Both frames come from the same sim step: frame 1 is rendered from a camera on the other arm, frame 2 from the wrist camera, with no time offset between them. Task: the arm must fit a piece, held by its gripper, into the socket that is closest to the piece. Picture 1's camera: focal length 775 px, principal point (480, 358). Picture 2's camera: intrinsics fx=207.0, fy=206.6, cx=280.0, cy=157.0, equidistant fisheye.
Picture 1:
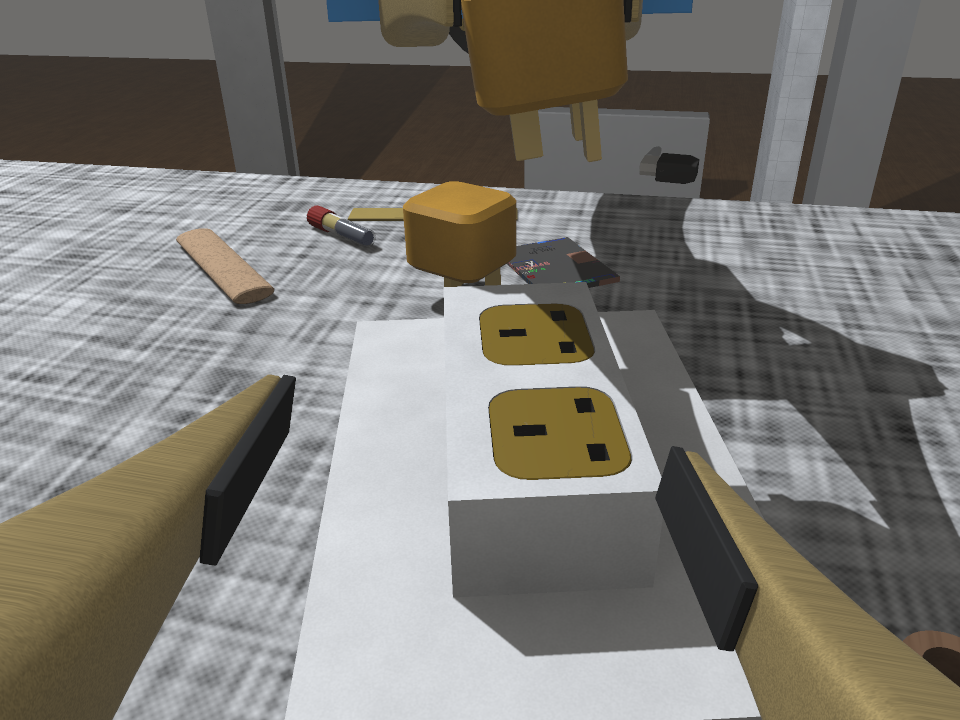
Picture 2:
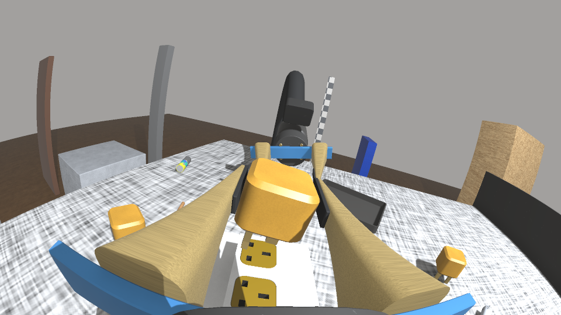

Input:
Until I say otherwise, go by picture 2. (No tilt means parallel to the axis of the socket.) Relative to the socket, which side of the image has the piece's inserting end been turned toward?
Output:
Left
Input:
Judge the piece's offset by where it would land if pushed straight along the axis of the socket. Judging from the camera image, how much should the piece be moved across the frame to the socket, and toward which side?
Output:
4.5 mm toward the right
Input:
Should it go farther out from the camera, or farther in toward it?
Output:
Farther in toward the camera, 2.5 mm.
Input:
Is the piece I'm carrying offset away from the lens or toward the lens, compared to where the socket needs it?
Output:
It's offset away from the lens.
